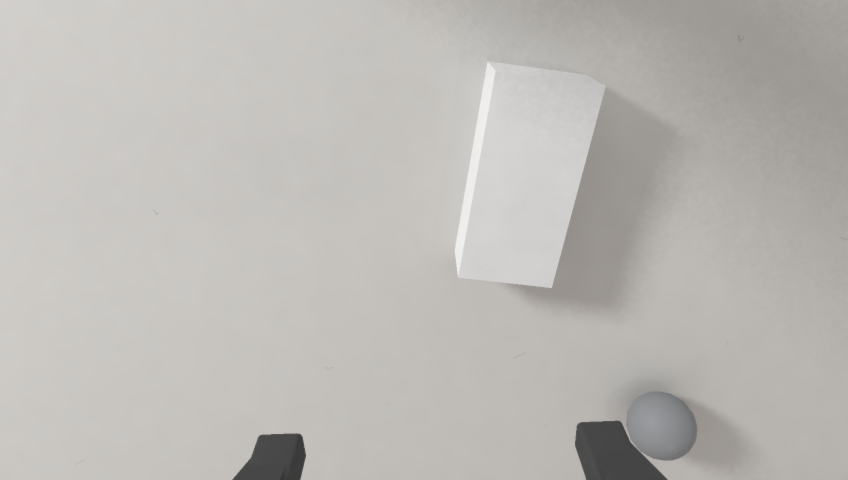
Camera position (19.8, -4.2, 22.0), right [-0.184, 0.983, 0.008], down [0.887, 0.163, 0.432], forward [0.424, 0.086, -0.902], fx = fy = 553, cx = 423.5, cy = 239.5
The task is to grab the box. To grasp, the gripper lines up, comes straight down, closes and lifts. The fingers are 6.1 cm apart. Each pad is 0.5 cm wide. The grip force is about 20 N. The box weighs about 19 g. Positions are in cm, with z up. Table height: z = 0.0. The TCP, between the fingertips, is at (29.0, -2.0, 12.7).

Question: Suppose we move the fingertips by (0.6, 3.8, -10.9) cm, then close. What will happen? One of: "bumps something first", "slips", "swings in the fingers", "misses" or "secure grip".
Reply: secure grip

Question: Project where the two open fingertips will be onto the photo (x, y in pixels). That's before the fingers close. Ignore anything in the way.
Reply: (444, 265) and (591, 259)

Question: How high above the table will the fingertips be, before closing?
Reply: 1.8 cm
